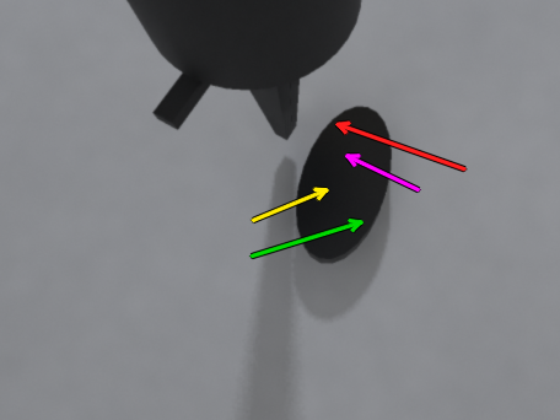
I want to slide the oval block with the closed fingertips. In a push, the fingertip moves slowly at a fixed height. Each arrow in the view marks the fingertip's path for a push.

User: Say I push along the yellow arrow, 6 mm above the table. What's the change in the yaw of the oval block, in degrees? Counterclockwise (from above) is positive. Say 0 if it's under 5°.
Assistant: 0

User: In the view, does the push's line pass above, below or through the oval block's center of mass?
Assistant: Through it

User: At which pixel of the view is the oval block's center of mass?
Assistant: (344, 182)

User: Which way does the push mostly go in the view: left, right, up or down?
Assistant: right

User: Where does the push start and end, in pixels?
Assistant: From (253, 220) to (326, 190)
